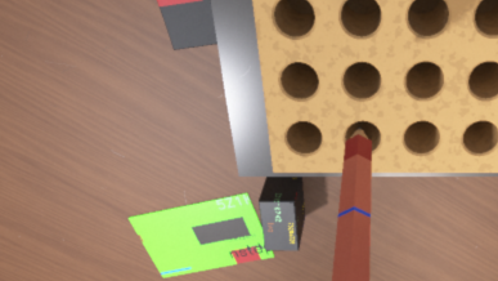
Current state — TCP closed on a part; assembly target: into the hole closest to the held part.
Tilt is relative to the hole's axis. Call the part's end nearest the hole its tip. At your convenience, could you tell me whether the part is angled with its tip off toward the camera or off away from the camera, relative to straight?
Toward
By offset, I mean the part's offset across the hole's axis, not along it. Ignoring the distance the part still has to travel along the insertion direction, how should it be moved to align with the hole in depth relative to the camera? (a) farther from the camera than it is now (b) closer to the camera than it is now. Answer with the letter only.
b
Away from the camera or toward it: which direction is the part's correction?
Toward the camera.
